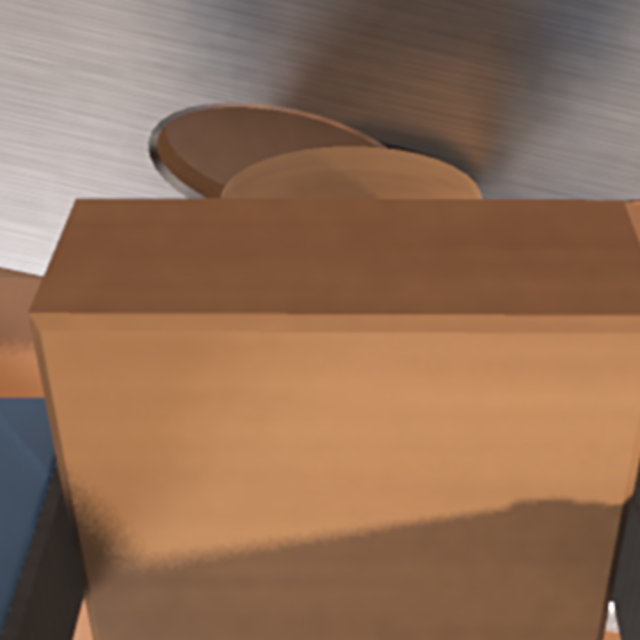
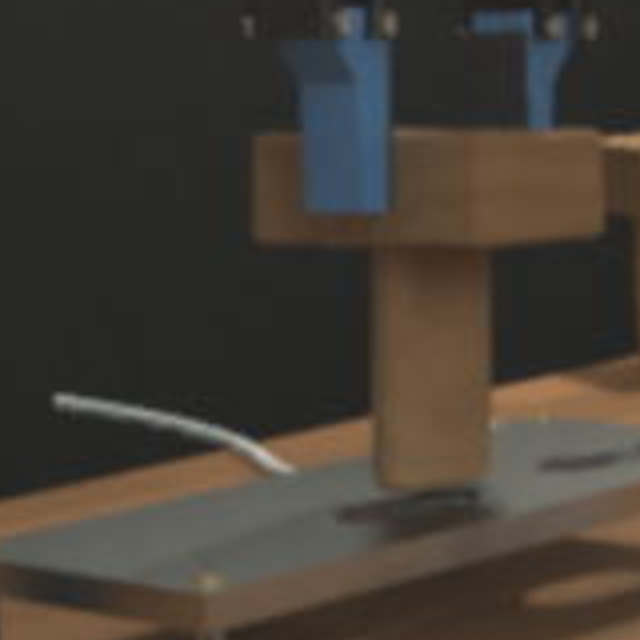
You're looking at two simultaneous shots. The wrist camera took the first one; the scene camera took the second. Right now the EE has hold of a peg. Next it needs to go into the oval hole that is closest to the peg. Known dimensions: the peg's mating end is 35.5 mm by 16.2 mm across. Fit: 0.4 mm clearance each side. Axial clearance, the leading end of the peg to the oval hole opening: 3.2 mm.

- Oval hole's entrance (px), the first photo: (284,172)
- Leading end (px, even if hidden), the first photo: (351,197)
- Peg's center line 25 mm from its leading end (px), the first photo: (350,295)
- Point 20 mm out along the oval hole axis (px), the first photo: (265,243)
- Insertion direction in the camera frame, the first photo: [0.08, -0.59, 0.80]
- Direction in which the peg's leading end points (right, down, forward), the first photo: [0.01, -0.60, 0.80]
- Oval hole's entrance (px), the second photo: (400,506)
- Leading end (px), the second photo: (433,481)
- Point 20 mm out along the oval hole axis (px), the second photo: (394,402)
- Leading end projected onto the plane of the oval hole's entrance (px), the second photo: (434,497)
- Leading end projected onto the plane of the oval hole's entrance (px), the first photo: (353,187)
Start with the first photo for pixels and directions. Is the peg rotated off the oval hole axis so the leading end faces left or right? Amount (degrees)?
4° left
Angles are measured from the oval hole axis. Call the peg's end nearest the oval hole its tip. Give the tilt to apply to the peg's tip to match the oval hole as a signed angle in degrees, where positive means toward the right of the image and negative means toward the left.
+4°
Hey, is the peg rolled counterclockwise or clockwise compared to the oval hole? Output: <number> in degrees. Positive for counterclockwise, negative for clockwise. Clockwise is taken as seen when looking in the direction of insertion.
+12
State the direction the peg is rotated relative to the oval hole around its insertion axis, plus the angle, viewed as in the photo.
counterclockwise, 12°
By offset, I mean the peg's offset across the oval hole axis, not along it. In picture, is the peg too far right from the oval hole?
Yes
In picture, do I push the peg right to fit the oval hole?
No
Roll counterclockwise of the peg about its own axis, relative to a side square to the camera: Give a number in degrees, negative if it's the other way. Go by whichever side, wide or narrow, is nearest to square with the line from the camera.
+1
